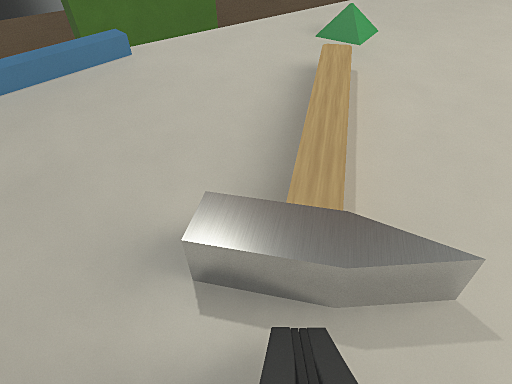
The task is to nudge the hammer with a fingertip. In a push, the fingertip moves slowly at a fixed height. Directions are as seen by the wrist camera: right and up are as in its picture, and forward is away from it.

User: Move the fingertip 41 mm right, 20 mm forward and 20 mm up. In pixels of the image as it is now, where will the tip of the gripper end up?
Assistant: [400, 266]

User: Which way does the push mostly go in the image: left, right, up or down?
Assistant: right

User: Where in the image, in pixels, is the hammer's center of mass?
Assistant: [303, 229]

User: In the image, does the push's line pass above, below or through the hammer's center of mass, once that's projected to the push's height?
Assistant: Below it

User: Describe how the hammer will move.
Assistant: It slides, and turns counterclockwise by about 10° (seen from above).
